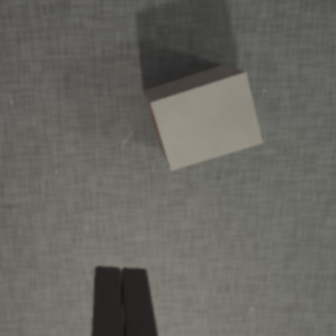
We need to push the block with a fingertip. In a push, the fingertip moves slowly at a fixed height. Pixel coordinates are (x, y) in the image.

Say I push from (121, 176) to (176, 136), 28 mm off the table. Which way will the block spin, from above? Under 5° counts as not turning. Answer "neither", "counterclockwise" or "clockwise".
neither
